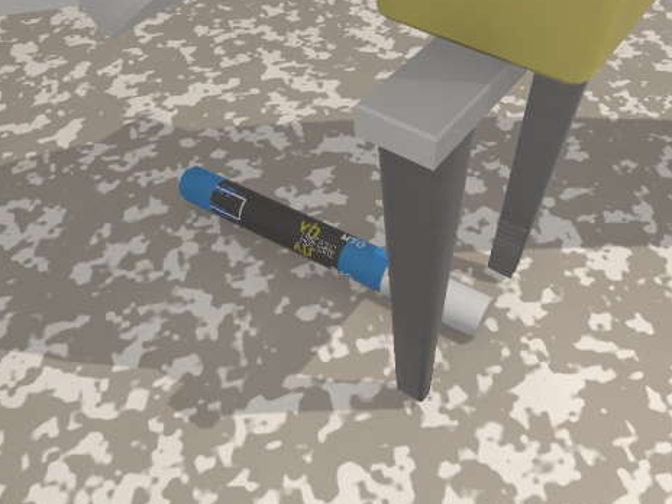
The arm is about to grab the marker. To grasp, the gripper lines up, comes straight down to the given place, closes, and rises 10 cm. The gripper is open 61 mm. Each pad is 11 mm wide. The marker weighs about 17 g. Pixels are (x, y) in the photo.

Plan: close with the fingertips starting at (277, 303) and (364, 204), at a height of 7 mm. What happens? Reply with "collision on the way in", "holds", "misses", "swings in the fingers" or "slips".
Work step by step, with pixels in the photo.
Way in: clear.
The fingers overlap it by 9 mm from their tips.
Width at the pads: 15 mm
Once gripped, the pads press on it head-on.
Weight: about 17 g
Center of mass: (326, 245), 1 mm horizontally from the middle of where it's gripped
The pads can hold that.
Answer: holds
